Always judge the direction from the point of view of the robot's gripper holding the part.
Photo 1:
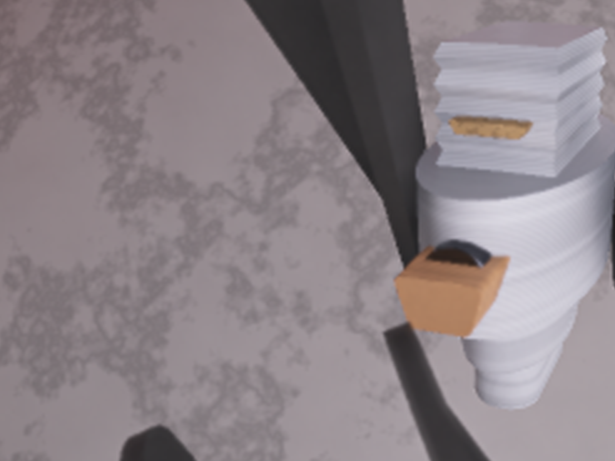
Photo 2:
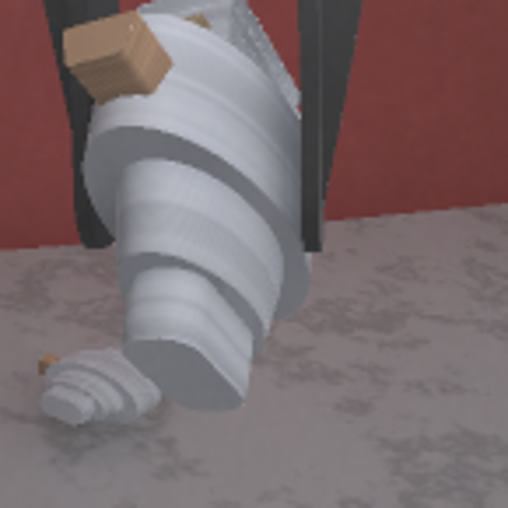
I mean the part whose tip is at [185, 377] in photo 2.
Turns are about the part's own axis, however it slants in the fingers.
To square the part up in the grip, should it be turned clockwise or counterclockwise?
counterclockwise
